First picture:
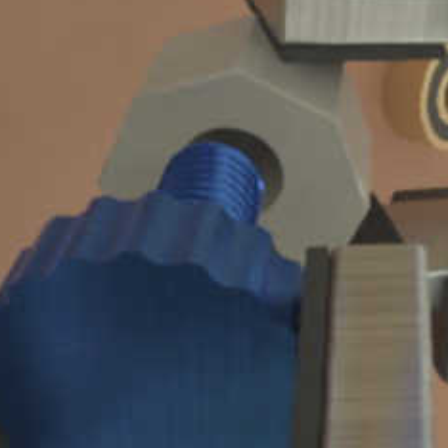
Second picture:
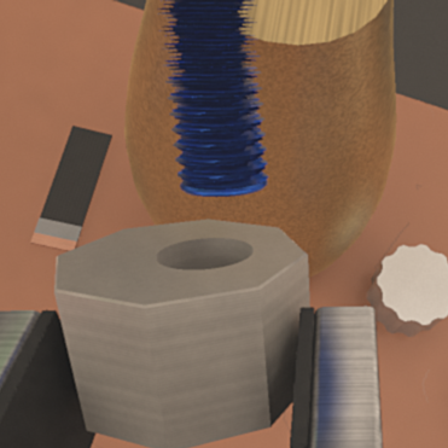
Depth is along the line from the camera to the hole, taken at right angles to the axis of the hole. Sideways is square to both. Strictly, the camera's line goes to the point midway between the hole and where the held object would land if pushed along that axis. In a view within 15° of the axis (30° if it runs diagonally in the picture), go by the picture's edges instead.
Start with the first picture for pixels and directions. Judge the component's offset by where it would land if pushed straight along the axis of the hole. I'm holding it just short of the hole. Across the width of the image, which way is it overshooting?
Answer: To the left.
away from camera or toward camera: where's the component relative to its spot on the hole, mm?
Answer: toward camera, 3 mm
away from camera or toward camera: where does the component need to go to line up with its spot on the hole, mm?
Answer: away from camera, 3 mm
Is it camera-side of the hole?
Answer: Yes.
